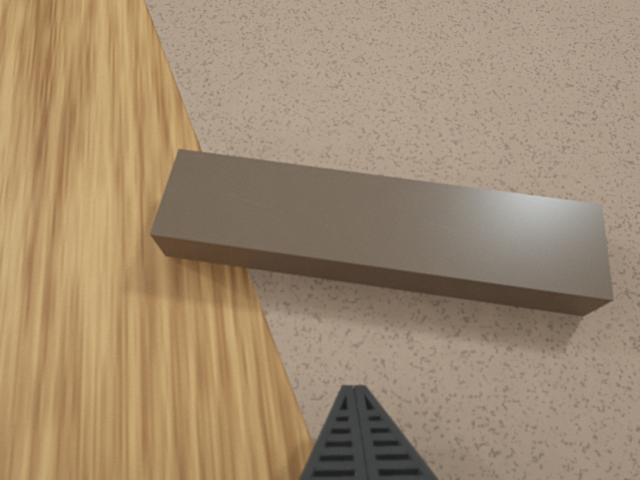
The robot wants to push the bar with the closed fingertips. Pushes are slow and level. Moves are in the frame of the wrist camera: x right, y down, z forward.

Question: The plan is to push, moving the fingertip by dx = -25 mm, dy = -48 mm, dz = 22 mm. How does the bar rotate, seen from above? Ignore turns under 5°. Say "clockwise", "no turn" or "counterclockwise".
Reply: clockwise
